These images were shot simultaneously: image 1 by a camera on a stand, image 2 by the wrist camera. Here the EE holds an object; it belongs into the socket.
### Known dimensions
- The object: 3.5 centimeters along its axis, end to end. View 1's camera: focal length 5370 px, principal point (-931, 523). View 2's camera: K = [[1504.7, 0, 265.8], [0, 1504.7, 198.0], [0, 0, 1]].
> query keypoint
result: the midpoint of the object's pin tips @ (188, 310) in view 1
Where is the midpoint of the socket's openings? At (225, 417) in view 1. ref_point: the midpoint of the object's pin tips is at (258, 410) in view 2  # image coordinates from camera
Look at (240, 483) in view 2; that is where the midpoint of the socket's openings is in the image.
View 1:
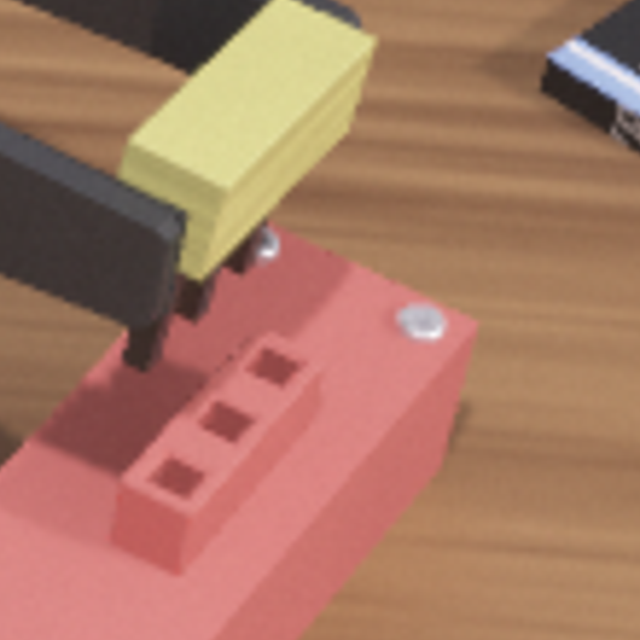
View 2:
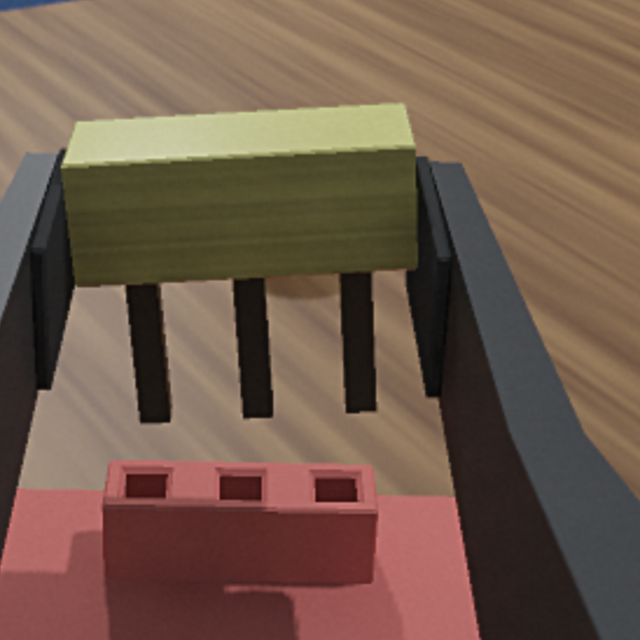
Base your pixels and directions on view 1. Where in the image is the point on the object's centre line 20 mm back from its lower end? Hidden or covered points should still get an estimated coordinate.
(225, 184)
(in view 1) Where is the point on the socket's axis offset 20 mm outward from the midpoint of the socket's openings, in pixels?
(251, 300)
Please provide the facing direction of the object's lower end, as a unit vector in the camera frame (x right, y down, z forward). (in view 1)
[-0.08, 0.72, 0.69]
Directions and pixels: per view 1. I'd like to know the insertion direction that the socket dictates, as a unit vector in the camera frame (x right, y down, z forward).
[0.00, 0.69, 0.73]
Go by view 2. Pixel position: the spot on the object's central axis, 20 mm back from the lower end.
(247, 256)
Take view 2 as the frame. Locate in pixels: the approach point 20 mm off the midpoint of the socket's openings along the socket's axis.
(244, 347)
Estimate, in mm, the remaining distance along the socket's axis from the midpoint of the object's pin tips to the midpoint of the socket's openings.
15.6 mm
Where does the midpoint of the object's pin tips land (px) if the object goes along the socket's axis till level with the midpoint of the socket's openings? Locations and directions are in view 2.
(255, 517)
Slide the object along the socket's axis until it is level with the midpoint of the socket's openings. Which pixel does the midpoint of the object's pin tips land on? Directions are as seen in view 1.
(169, 401)
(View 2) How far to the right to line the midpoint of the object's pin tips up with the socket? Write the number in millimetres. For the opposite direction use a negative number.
-1.9
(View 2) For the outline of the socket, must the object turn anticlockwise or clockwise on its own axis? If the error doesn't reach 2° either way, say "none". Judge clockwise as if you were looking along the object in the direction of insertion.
none
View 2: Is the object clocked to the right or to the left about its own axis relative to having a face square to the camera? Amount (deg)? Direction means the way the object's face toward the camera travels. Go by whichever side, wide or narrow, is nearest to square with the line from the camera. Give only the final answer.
2° left
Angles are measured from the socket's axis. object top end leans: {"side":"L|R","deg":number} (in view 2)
{"side":"L","deg":5}
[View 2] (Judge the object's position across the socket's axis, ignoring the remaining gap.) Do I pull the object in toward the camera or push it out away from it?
Push it out away from the camera, 6.8 mm.
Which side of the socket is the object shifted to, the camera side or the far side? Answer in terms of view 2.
The camera side, 6.8 mm.
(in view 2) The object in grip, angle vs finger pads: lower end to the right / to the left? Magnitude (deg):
5° right
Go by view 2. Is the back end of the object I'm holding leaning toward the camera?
No.
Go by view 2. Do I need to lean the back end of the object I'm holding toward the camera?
Yes.
